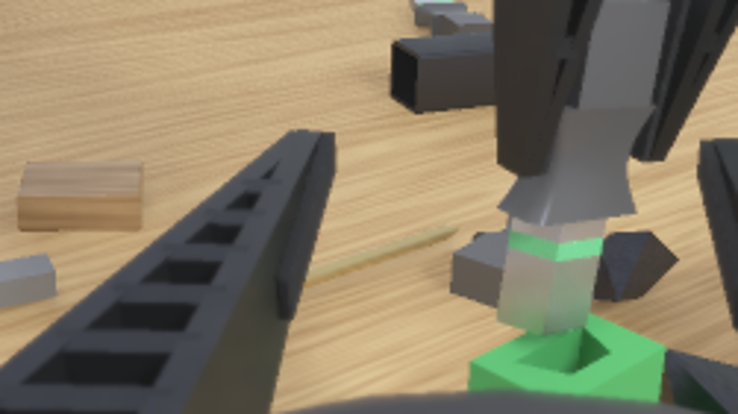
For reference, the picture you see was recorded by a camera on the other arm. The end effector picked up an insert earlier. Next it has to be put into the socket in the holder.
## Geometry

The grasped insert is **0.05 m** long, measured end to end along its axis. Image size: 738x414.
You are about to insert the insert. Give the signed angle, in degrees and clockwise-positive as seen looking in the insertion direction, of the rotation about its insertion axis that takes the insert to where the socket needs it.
-9°
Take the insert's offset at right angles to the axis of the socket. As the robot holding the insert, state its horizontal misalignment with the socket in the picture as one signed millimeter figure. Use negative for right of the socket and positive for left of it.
+4 mm
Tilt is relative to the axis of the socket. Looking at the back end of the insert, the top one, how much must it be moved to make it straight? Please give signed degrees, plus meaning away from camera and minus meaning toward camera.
-6°
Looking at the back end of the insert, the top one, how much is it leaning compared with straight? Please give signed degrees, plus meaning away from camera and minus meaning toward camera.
+6°
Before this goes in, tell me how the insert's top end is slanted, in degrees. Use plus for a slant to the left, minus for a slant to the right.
-4°
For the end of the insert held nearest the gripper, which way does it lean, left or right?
right
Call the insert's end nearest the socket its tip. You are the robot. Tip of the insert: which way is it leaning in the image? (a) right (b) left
b
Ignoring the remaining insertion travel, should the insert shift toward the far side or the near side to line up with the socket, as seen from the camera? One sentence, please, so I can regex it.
It should shift toward the near side.
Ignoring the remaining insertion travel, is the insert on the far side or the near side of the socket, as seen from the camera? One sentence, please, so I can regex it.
It is on the far side.
